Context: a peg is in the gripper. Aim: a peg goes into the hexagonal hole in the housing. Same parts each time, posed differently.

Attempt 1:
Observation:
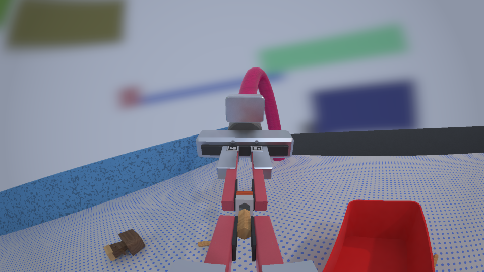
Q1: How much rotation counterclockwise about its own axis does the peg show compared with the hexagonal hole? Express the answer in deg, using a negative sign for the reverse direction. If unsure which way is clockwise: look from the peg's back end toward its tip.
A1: 0
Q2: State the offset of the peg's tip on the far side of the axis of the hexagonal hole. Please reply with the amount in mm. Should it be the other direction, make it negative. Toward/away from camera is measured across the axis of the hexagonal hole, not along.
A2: 0.0
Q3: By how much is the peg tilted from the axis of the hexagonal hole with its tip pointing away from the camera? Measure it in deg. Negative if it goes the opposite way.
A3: 0
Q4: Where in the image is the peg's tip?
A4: (244,214)
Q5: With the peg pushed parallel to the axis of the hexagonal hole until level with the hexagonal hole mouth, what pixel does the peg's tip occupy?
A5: (244,208)

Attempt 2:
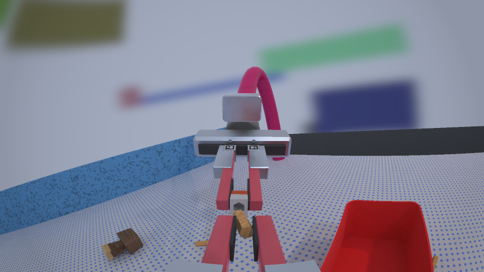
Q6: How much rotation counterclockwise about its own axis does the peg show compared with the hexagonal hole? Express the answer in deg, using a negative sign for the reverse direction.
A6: -21
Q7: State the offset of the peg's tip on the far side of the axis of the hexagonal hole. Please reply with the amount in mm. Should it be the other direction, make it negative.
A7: 1.6
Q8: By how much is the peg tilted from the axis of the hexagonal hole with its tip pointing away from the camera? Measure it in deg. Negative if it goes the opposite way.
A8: 4
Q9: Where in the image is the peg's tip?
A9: (238,215)
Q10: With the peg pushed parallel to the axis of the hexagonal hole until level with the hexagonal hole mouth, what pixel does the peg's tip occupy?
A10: (238,209)
